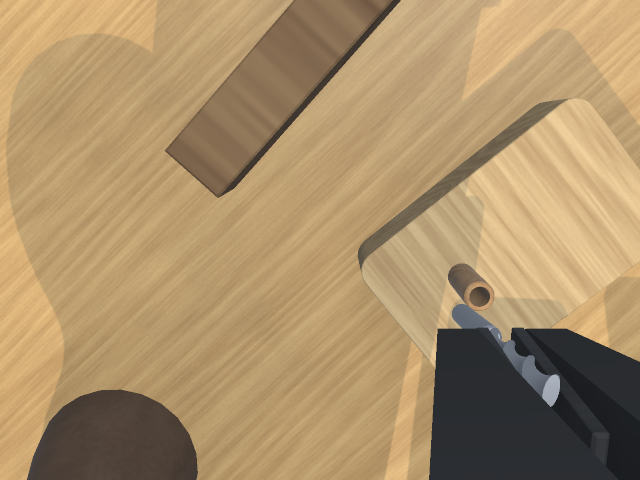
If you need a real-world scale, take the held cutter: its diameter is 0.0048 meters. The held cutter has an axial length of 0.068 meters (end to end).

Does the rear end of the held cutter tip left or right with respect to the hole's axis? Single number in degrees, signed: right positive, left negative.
-1
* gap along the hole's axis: 3.3 mm

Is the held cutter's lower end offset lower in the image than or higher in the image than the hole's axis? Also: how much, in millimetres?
lower, 3.3 mm

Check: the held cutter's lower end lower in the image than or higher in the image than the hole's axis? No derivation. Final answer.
lower

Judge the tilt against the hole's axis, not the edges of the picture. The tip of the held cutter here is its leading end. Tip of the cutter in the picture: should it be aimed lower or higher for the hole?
higher

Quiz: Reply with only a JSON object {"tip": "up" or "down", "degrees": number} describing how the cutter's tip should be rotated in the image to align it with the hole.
{"tip": "up", "degrees": 7}
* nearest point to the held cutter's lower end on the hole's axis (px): (482,300)
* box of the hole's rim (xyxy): [469, 286, 490, 306]
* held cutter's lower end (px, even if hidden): (461,313)
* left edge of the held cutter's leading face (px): (453,313)
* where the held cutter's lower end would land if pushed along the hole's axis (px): (458,309)
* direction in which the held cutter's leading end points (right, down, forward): [0.03, -0.05, 1.00]
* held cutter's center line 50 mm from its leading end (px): (516,361)

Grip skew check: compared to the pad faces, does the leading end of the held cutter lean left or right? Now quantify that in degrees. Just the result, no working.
right, 2 degrees
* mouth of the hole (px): (479,296)

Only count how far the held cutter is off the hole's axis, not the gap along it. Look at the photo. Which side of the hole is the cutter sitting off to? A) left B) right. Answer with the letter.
A

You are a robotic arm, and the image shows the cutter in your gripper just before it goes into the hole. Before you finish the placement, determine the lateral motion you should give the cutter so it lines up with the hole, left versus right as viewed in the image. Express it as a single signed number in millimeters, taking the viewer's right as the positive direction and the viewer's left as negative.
+4.9 mm
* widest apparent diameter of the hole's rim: 21 px
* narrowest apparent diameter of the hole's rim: 20 px
